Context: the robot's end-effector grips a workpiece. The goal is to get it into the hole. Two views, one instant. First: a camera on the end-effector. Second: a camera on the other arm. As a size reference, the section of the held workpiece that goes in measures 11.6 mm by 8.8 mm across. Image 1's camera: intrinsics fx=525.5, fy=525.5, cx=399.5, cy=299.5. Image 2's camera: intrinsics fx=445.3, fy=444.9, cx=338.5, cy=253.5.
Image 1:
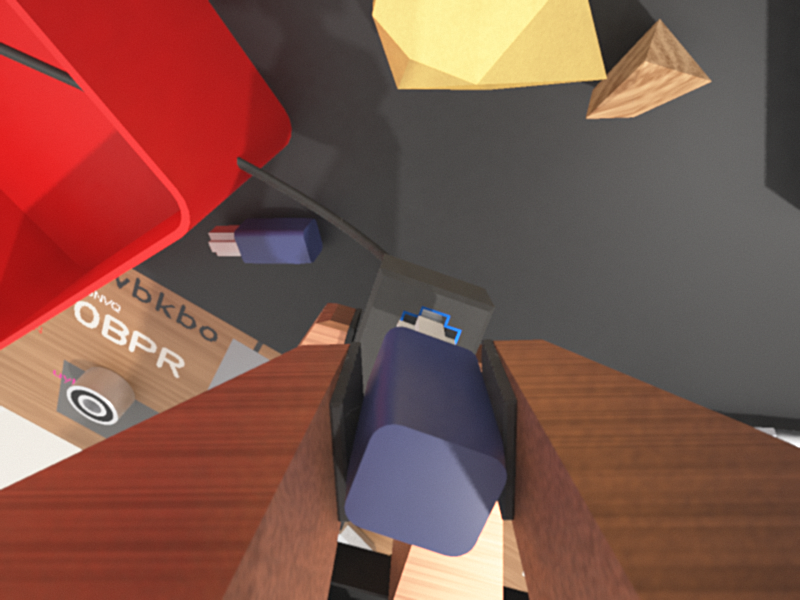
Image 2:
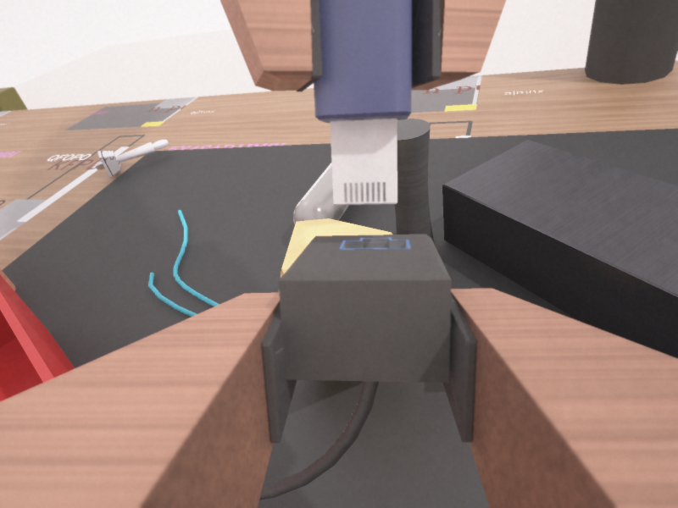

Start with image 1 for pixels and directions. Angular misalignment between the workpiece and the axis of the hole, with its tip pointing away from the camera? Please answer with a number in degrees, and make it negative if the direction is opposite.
0
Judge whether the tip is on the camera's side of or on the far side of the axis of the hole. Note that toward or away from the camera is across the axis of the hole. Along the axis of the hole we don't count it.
Camera's side
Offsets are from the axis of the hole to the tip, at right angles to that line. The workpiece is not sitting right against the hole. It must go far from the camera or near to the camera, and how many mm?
Far from the camera, by 1.3 mm.
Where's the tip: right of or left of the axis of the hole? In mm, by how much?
Left, 1.1 mm
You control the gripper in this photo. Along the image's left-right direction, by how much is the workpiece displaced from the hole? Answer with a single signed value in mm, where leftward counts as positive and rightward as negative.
+1.1 mm
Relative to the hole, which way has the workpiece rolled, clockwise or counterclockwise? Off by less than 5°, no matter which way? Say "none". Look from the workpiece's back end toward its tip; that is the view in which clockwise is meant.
none
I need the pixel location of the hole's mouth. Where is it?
[426, 337]
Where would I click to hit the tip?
[420, 344]
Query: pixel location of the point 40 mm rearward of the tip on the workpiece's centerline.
[423, 454]
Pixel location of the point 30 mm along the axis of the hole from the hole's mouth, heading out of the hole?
[429, 399]
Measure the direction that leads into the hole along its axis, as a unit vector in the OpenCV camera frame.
[0.03, -0.26, 0.97]
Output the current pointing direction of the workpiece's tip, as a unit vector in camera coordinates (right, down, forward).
[0.03, -0.26, 0.97]
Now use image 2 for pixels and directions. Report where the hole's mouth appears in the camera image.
[375, 244]
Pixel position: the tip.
[366, 202]
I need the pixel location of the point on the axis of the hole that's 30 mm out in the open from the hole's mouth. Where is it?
[371, 77]
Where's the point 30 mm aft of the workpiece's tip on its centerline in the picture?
[362, 29]
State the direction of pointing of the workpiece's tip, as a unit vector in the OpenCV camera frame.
[0.04, 0.97, 0.23]
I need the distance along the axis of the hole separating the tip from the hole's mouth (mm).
8.0 mm
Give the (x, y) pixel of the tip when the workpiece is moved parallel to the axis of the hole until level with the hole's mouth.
[367, 243]
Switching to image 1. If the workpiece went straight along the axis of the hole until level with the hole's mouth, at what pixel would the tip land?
[420, 331]
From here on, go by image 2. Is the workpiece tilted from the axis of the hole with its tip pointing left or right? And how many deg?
0°
